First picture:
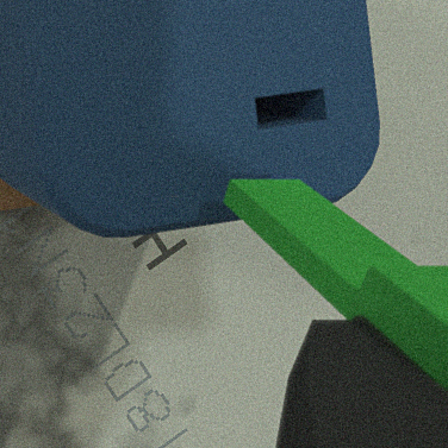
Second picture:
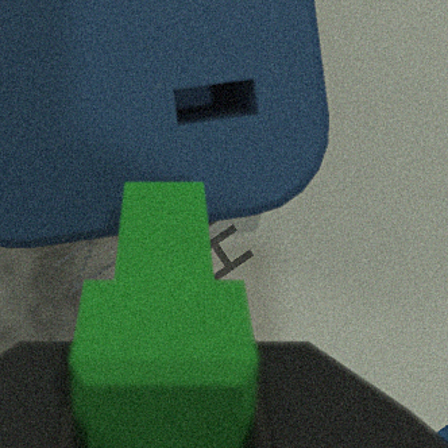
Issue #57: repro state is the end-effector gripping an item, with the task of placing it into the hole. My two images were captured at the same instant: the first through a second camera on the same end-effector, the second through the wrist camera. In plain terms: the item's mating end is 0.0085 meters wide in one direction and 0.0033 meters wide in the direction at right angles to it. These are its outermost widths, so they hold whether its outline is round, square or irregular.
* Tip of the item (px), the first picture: (259, 189)
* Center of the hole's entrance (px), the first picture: (290, 108)
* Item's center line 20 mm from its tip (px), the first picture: (410, 315)
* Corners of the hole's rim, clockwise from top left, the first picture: (254, 97), (323, 88), (327, 119), (258, 129)
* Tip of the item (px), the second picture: (164, 194)
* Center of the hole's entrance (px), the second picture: (216, 101)
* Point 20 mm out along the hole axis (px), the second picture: (250, 115)
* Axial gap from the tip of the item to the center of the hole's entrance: 2 mm
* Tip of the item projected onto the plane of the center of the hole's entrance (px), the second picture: (163, 189)
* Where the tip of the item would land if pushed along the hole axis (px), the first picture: (245, 186)
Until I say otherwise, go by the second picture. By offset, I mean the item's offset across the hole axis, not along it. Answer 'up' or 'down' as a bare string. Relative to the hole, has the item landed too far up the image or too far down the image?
down
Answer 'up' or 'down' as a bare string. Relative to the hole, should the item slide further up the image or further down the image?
up
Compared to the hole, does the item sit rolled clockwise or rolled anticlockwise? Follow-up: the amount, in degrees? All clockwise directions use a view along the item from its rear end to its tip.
Clockwise, 7°
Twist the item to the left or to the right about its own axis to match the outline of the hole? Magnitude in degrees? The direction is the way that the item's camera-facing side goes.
Left, 7°
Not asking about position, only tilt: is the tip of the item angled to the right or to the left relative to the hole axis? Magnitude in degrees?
Right, 3°
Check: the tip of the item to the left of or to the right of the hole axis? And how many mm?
Left, 6 mm
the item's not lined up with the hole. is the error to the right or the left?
to the left
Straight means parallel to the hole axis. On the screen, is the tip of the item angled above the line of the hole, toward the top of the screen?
Yes
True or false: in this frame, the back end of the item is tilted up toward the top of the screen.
False
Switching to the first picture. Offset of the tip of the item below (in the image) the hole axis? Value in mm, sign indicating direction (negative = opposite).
11
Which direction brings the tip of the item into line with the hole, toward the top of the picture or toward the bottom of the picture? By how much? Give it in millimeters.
Up, 11 mm
